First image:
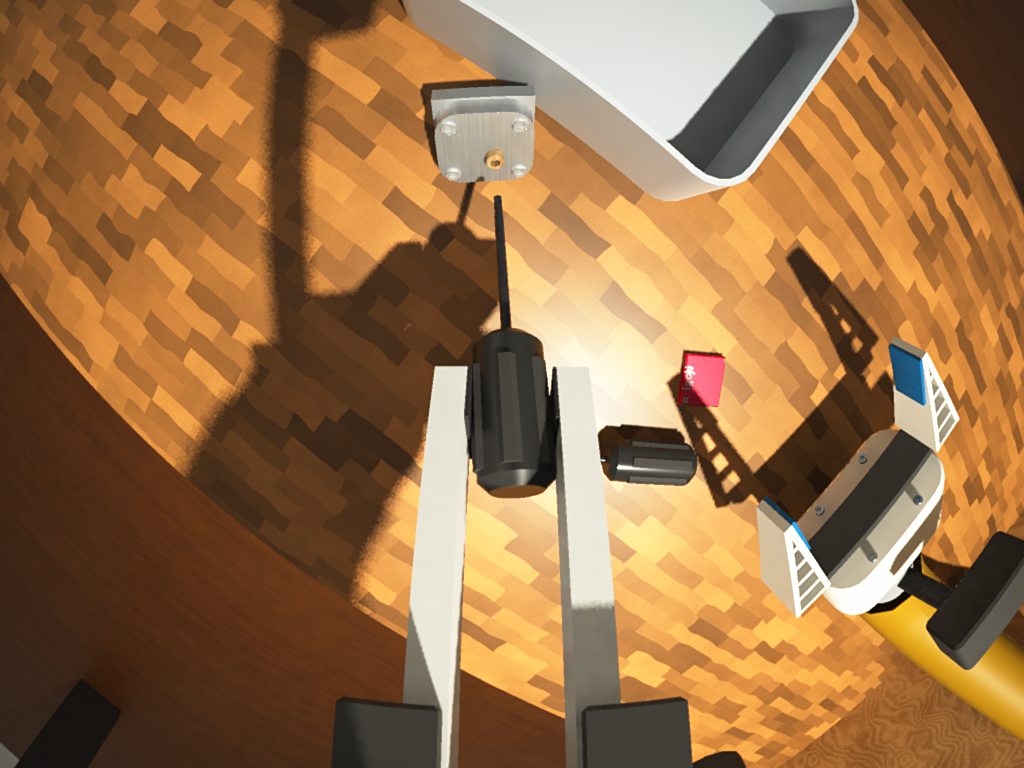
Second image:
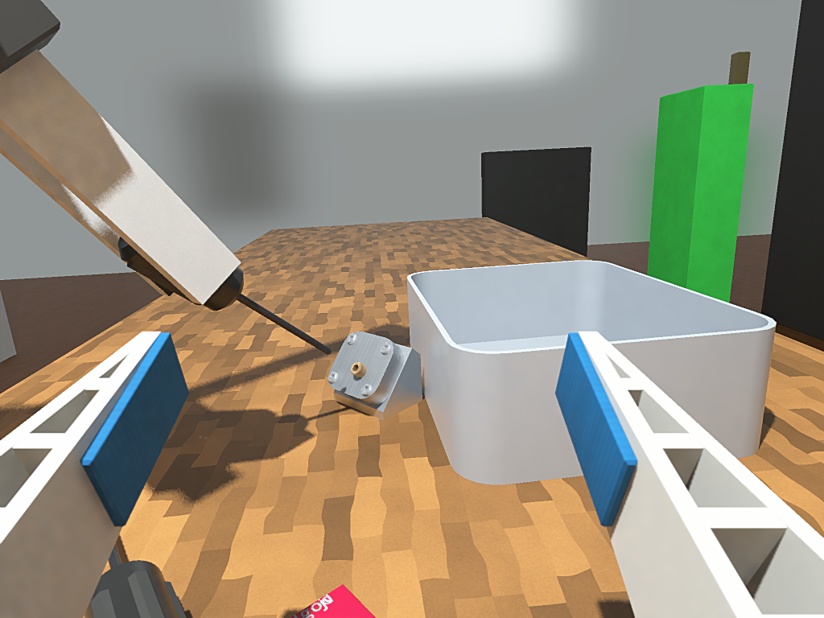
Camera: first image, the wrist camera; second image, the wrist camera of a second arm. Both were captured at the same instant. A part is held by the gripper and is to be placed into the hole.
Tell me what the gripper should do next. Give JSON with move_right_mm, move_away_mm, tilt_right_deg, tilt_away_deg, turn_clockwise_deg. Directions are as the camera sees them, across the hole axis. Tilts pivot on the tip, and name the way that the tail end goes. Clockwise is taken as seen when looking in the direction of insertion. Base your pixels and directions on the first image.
{"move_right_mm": 0.0, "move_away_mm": 0.0, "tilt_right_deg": 0, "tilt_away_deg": 0, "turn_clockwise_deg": 0}
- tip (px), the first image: [497, 197]
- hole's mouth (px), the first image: [495, 163]
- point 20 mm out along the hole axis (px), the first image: [497, 196]
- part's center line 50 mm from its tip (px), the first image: [505, 310]
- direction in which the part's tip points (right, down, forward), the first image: [-0.06, -0.90, 0.44]
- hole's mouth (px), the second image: [355, 367]
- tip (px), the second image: [329, 352]
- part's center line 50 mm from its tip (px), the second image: [251, 304]
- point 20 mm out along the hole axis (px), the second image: [330, 352]
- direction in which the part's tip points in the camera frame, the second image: [0.56, 0.46, 0.69]
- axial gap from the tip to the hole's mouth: 20 mm
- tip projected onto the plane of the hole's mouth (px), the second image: [355, 367]
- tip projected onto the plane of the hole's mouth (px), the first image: [495, 163]
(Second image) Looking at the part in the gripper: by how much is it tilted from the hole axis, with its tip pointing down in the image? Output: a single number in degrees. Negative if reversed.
0
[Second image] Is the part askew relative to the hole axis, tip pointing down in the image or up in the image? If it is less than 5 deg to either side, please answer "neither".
neither
